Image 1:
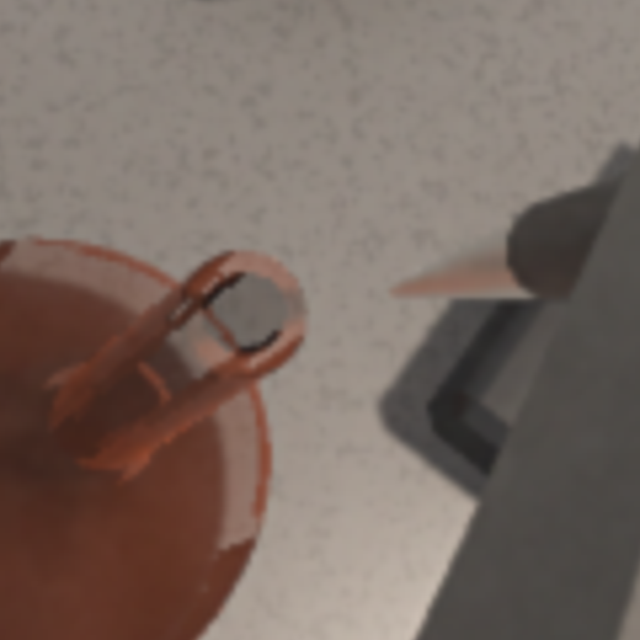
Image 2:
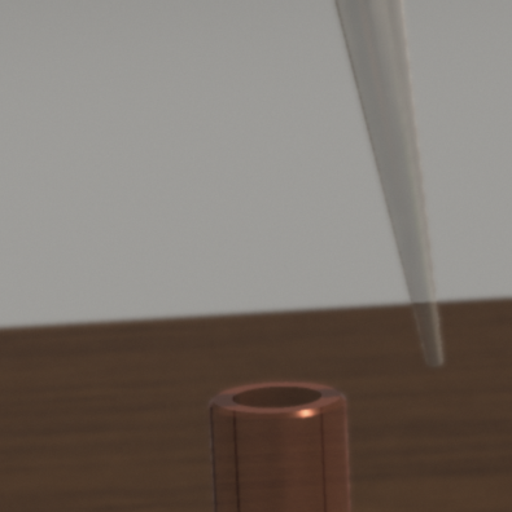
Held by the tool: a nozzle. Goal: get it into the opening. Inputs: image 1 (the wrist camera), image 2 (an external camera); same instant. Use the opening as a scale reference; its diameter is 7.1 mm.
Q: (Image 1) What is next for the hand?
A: Tilt the nozzle's tail end 6.2° right and 11.5° up in the image, pivoting on its leading end. Move the nozzle 12.2 mm left and 3.6 mm down in the image. Then slide it straight in.
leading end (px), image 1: [396, 290]
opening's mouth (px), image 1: [245, 312]
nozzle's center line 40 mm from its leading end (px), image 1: [537, 254]
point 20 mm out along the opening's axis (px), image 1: [328, 251]
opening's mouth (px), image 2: [276, 397]
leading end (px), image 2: [435, 363]
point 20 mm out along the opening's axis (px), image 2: [266, 151]
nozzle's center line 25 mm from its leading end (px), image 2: [382, 72]
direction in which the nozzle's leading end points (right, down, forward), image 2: [0.23, 0.90, 0.38]
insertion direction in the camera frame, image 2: [0.07, 0.97, 0.23]
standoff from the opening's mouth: 1.9 mm
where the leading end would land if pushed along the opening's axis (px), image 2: [435, 386]
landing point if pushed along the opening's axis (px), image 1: [388, 295]
